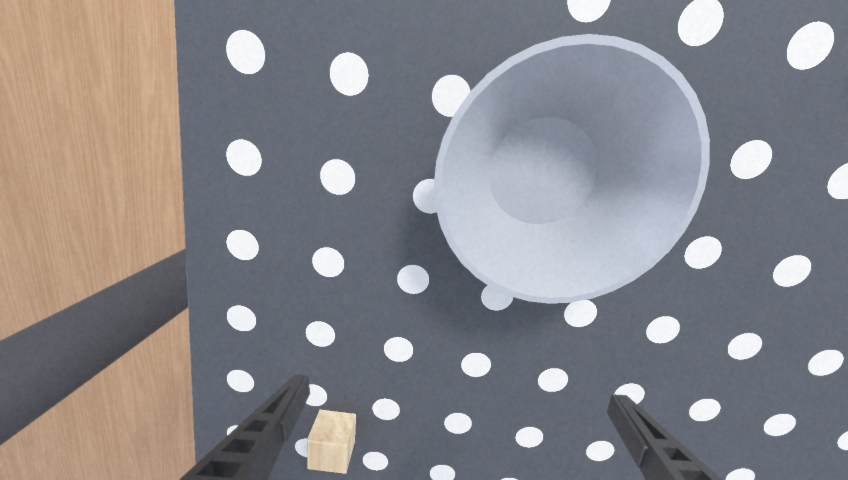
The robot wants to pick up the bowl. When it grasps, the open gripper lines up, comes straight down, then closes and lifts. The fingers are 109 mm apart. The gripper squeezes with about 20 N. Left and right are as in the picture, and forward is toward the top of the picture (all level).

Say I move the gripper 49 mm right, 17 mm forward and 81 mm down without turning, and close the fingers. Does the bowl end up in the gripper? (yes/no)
no

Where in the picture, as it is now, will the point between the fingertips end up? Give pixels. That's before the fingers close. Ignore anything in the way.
[538, 265]

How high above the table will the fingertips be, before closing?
29 mm
